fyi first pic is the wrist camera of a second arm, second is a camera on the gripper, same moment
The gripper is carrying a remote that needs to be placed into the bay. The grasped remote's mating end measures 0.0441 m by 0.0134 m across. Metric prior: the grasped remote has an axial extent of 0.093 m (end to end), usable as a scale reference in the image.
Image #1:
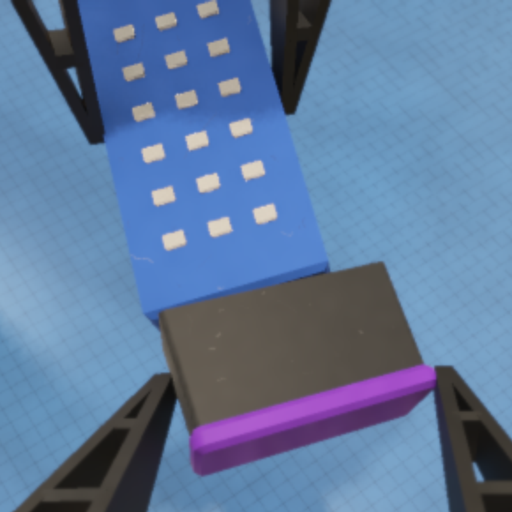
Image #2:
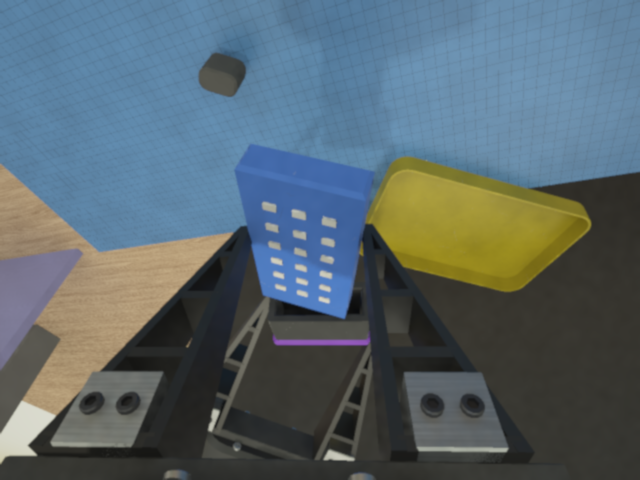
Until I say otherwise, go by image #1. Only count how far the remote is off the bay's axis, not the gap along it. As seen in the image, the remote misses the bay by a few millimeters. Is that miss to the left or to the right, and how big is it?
To the left, 6 mm
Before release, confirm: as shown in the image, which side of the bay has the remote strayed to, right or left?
Left
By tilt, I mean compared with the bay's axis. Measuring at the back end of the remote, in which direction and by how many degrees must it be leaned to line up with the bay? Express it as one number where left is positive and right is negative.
+4°
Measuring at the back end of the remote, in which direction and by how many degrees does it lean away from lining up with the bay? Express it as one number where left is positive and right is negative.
-4°
